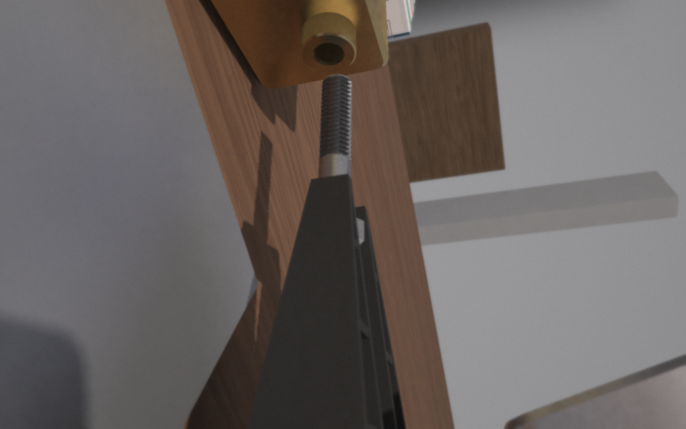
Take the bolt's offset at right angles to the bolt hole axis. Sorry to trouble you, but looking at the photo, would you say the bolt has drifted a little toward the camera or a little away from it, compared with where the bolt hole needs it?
away

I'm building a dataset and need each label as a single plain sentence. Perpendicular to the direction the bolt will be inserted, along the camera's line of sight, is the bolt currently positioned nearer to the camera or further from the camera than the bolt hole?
It is positioned further from the camera.

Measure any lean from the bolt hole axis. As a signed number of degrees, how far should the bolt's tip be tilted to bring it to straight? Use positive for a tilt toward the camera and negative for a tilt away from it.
-2°

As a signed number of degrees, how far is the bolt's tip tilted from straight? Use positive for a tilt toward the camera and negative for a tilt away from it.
+2°

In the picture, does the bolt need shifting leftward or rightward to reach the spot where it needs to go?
It needs shifting leftward.
